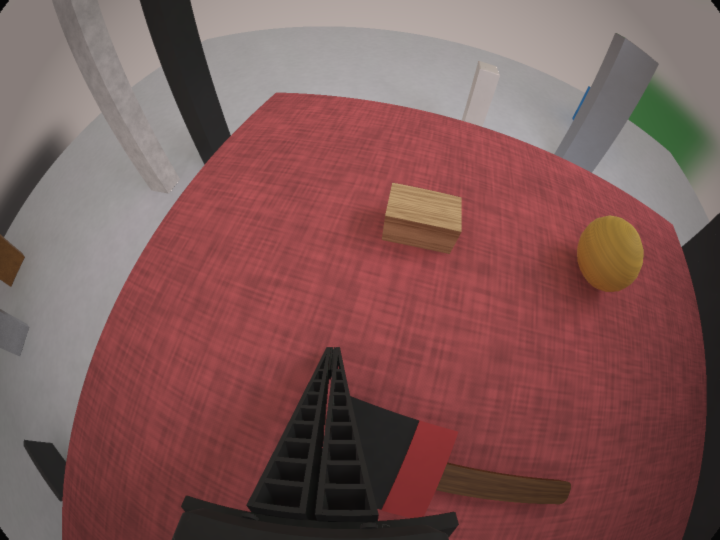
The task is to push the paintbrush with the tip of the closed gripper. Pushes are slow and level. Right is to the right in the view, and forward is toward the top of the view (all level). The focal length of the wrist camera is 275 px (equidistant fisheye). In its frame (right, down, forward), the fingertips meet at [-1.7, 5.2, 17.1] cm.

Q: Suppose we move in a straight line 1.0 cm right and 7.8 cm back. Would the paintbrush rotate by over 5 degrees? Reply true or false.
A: true

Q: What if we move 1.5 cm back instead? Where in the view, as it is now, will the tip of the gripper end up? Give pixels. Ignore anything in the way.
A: [332, 374]
